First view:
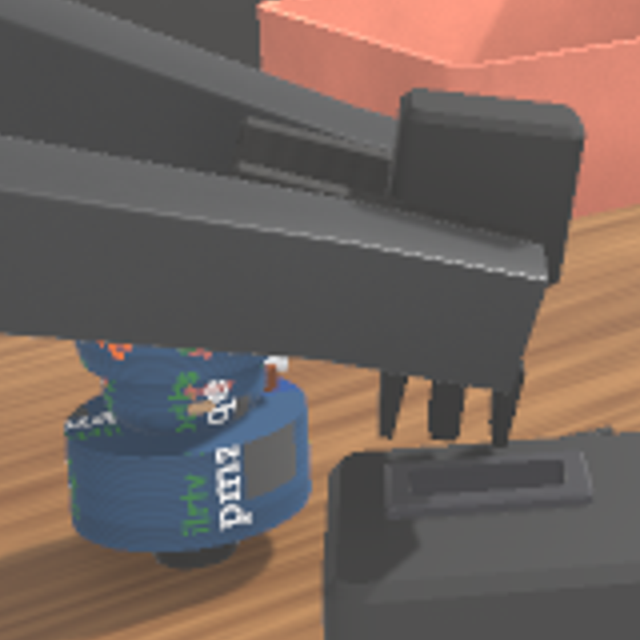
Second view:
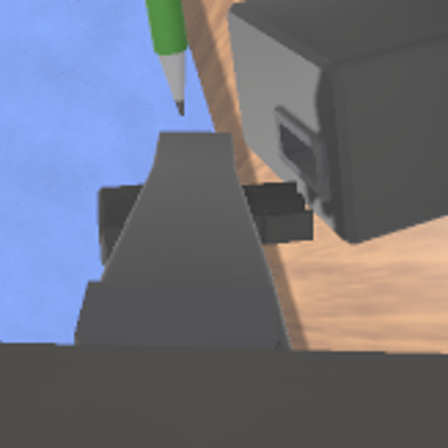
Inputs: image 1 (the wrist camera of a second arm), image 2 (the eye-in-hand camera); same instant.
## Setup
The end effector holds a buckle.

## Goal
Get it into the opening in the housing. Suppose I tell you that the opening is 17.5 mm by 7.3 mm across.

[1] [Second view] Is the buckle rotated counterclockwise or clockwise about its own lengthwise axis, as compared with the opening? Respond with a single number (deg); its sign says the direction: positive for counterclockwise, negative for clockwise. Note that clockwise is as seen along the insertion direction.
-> 2

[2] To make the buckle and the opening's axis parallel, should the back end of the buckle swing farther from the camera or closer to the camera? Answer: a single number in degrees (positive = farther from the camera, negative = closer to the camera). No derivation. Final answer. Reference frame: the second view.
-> -6

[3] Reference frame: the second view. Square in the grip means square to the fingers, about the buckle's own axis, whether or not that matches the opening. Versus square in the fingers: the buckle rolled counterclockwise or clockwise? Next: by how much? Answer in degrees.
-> counterclockwise, 1 deg

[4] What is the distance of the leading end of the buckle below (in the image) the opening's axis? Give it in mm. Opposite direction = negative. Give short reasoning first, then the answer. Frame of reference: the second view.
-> Tip at (304, 209), opening at (297, 152)
Gap along the axis ≈ 1.8 mm
Pushed straight in, it lands at (312, 207)
Its miss has a component of 56.6 px down in the image
Scale that way ≈ 5.13 px/mm
Offset = 56.6 / 5.13 = 11.0 mm
=> 11.0

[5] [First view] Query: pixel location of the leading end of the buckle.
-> (441, 429)

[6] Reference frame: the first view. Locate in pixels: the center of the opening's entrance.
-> (487, 477)

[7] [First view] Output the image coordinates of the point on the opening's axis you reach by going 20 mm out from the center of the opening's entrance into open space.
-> (481, 304)

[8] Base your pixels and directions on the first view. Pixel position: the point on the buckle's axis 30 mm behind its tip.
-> (480, 190)

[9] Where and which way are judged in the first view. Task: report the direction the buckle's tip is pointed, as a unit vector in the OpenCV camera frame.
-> [-0.17, 0.95, 0.27]

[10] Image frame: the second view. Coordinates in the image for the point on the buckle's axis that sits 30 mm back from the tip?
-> (151, 222)

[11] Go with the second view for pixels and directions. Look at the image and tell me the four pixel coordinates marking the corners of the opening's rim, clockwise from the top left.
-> (278, 121), (314, 151), (318, 186), (282, 153)

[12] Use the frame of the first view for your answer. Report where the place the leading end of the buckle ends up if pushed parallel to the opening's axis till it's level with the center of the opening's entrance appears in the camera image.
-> (442, 444)

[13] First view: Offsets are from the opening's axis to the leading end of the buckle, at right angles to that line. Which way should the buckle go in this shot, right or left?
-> It should go right.

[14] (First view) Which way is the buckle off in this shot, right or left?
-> It's off to the left.

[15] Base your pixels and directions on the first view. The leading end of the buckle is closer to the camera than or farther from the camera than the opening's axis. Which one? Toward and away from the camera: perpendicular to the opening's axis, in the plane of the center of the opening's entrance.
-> farther
